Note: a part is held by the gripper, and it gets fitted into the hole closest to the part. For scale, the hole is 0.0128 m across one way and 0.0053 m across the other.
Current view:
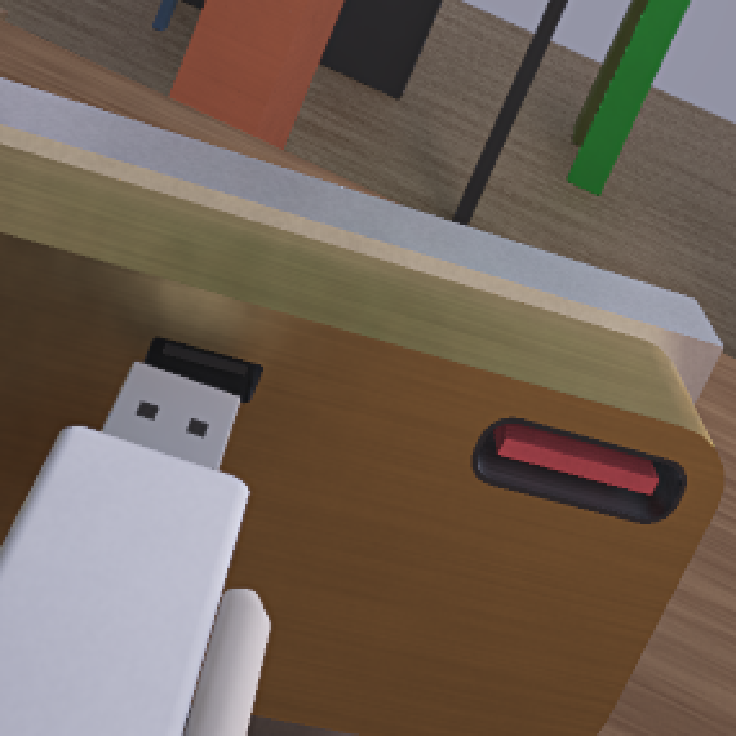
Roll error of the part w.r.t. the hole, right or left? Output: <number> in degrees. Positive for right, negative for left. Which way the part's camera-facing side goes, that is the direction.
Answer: 1
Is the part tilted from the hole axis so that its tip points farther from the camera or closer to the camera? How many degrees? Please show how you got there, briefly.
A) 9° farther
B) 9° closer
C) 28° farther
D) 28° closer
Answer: Tip at [182, 392]
30 mm back along its center line: [69, 678]
If it were straight, that would be at [123, 641]
The difference has a component of 48.1 px farther from the camera
At about 10.59 px/mm, that's 48.1 / 10.59 = 4.5 mm
Its tail end leans asin(4.5 / 30) = 9° that way, so its tip points closer to the camera
So: B
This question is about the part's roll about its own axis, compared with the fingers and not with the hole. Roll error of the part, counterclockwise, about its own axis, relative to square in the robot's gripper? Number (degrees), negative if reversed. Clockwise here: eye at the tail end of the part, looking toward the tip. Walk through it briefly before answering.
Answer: Across its tip, its midline runs from [128, 374] to [235, 410]
Square in the fingers, that would run from [126, 392] to [238, 392]
So it's rolled about 25° clockwise
So: -25
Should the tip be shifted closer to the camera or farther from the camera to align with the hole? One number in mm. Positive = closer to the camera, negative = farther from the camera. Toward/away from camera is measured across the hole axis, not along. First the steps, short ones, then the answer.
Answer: Tip at [182, 392], hole at [202, 370]
Gap along the axis ≈ 4.7 mm
Pushed straight in, it lands at [188, 364]
Its miss has a component of 4.1 px closer to the camera
Scale that way ≈ 8.0 px/mm
Offset = 4.1 / 8.0 = 0.5 mm
So: -0.5
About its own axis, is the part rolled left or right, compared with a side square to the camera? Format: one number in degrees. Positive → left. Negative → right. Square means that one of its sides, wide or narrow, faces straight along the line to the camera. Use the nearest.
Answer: -2
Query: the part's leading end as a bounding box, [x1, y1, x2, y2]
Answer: [122, 358, 242, 425]
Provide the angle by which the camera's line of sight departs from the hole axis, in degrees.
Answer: 36
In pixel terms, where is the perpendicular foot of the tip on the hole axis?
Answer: [196, 398]
